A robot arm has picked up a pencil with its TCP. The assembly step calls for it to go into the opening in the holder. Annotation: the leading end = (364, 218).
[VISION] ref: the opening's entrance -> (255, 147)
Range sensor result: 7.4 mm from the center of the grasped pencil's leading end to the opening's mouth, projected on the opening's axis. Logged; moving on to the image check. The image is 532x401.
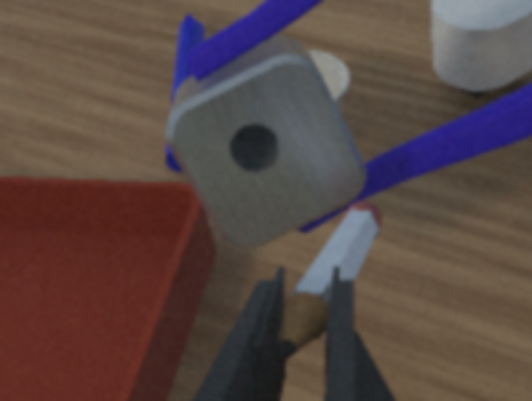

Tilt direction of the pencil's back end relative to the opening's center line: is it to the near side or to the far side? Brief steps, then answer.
Leading end at (364, 218)
50 mm back along its center line: (325, 283)
If it were straight, that would be at (407, 317)
The difference has a component of 50.3 px to the near side
At about 5.56 px/mm, that's 50.3 / 5.56 = 9.0 mm
Its back end leans asin(9.0 / 50) = 10° that way, so its leading end points to the far side
Answer: near side
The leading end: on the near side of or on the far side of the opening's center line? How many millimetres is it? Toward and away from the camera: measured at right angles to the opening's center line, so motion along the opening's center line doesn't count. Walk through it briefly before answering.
Leading end at (364, 218), opening at (255, 147)
Gap along the axis ≈ 7.4 mm
Pushed straight in, it lands at (359, 208)
Its miss has a component of 87.3 px to the far side
Scale that way ≈ 4.4 px/mm
Offset = 87.3 / 4.4 = 19.8 mm
Answer: far side, 19.8 mm
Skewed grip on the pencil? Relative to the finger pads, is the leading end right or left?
right
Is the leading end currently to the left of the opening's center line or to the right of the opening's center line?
right
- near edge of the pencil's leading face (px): (361, 205)
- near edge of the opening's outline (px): (247, 124)
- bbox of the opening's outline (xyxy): [230, 123, 279, 171]
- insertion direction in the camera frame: [-0.14, -0.34, 0.93]
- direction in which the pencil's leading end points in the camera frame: [0.13, -0.23, 0.97]
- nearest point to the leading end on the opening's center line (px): (256, 156)
